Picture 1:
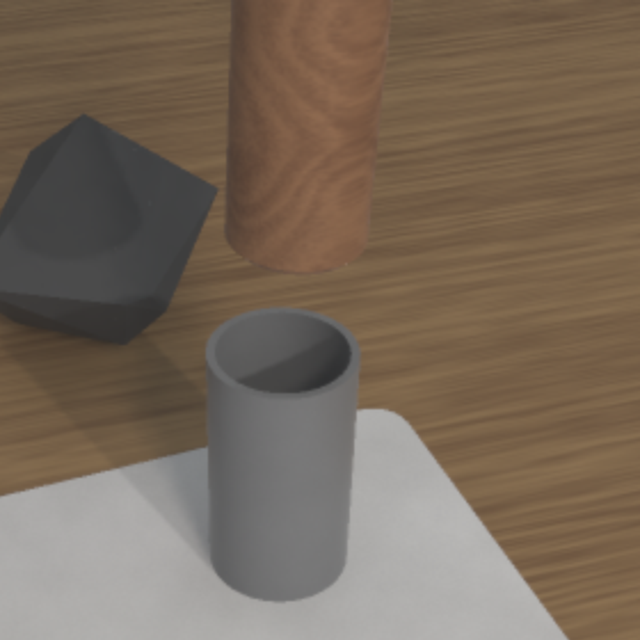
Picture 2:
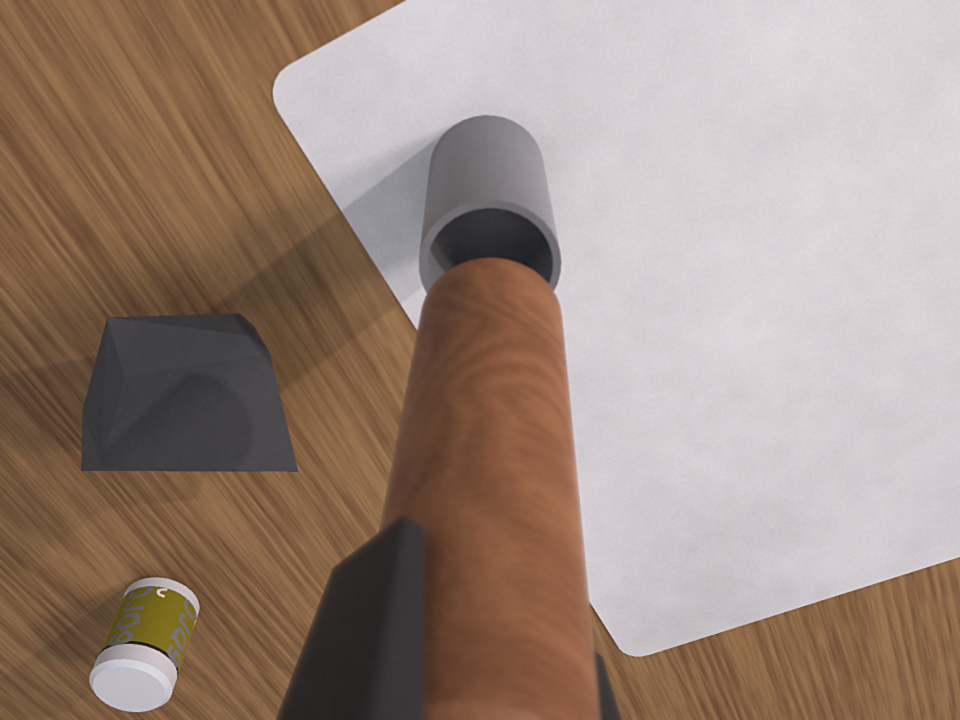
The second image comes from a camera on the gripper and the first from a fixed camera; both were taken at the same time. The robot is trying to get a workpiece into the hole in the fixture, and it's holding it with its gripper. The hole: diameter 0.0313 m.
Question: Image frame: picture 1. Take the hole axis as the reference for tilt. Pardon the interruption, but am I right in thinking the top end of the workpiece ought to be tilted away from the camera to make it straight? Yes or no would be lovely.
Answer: No
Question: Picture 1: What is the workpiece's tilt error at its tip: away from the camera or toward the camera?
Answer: The tip is off by 2° toward the camera.
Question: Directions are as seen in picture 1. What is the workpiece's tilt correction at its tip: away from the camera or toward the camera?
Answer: The tip needs 2° away from the camera.
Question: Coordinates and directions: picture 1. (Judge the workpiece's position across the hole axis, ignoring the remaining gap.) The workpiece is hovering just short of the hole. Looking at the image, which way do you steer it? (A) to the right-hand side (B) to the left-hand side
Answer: B
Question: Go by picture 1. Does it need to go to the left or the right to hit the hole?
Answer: left
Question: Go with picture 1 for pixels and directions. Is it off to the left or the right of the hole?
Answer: right
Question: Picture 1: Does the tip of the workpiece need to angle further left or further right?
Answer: Further right
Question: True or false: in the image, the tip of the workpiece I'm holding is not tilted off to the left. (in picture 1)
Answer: False
